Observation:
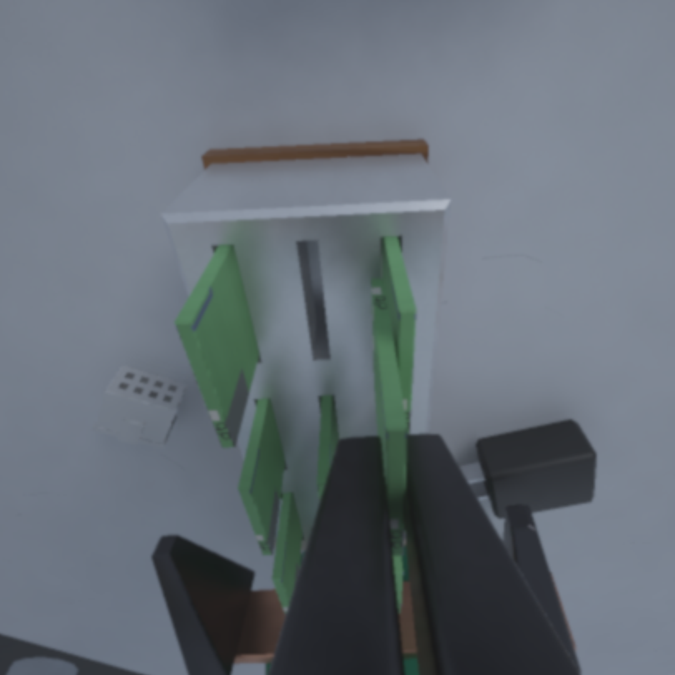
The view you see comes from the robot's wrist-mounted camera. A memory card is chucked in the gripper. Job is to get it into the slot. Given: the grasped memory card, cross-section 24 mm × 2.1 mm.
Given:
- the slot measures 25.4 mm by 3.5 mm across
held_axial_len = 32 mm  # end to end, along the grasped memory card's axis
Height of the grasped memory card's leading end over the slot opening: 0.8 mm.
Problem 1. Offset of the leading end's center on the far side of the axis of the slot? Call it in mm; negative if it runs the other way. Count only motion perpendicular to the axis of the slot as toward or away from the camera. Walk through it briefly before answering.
Leading end at (378, 335), slot at (315, 306)
Gap along the axis ≈ 0.8 mm
Pushed straight in, it lands at (377, 332)
Its miss has a component of 27.8 px to the far side
Scale that way ≈ 4.43 px/mm
Offset = 27.8 / 4.43 = 6.3 mm
So: 6.3
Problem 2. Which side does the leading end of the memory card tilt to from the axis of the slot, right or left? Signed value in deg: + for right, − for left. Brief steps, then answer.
Leading end at (378, 335)
30 mm back along its center line: (394, 485)
If it were straight, that would be at (397, 493)
The difference has a component of 3.8 px left
At about 8.35 px/mm, that's 3.8 / 8.35 = 0.5 mm
Its tail end leans asin(0.5 / 30) = 1° that way, so its leading end points right
So: 1
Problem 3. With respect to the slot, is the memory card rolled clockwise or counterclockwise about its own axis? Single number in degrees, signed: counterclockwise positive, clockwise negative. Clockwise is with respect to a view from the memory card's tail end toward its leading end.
0
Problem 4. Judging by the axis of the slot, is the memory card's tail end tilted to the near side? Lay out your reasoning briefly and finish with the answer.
If it were straight, the memory card would be seen about 40° from end-on
It's seen about 36° from end-on
Its tail end leans 40 - 36 = 4° to the near side, so its leading end points to the far side
So: yes
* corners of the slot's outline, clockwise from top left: (295, 240), (318, 239), (331, 359), (312, 360)
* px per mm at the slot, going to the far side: 4.7
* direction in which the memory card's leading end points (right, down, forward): [-0.02, -0.51, 0.86]
